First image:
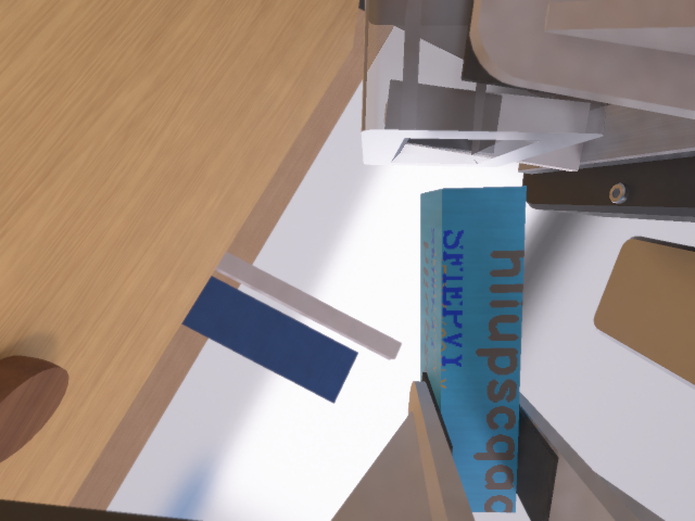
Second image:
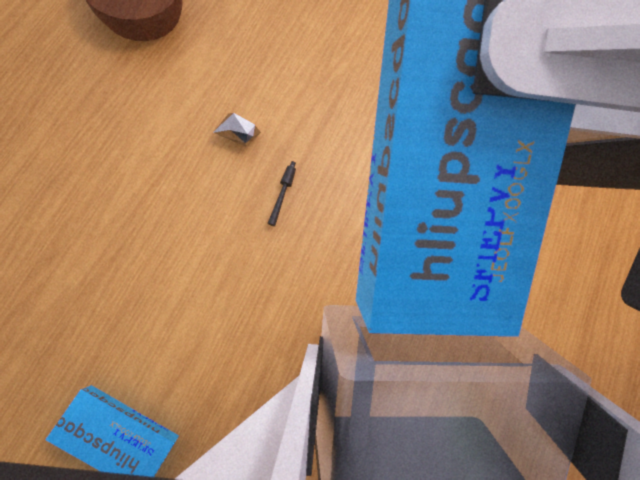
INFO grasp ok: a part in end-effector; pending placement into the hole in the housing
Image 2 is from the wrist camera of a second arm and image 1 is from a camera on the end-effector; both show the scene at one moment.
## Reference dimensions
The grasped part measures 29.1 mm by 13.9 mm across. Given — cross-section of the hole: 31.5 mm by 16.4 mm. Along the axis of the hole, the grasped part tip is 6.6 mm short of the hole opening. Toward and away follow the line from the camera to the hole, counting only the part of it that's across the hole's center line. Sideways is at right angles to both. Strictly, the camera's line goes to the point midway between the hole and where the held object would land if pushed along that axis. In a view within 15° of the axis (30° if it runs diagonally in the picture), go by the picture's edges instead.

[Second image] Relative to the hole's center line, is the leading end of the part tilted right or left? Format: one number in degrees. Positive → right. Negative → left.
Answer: -1
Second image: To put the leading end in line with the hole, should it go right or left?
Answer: right
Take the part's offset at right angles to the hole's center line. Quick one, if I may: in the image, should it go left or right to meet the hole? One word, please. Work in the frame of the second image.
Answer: right
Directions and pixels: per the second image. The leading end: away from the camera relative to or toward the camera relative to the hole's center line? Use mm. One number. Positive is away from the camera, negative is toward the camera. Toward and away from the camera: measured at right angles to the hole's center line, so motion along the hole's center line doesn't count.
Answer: -5.6
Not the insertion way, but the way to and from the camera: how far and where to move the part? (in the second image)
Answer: 5.6 mm farther from the camera
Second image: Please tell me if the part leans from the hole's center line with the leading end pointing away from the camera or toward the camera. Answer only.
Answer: away
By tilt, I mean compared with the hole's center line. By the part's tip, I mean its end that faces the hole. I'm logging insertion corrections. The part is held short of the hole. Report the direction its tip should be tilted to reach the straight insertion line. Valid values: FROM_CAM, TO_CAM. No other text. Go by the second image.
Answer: TO_CAM
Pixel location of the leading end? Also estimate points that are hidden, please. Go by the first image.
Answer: [463, 190]
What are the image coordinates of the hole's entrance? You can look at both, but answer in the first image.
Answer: [448, 154]
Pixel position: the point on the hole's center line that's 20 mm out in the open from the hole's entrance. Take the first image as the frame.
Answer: [442, 257]
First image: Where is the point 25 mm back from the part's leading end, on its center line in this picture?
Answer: [462, 310]
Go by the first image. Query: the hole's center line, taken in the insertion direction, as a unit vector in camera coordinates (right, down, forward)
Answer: [0.03, -0.99, -0.14]
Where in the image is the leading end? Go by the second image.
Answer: [431, 317]
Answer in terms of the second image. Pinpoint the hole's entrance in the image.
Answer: [437, 337]
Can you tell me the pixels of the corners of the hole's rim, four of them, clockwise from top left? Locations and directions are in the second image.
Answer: [360, 319], [486, 322], [528, 358], [376, 355]
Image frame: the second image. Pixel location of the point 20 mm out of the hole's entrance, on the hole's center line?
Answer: [451, 249]
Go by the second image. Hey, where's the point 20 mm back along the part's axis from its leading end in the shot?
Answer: [448, 222]
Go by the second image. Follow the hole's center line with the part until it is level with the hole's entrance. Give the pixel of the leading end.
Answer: [427, 346]
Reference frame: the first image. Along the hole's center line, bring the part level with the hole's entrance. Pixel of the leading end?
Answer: [466, 157]
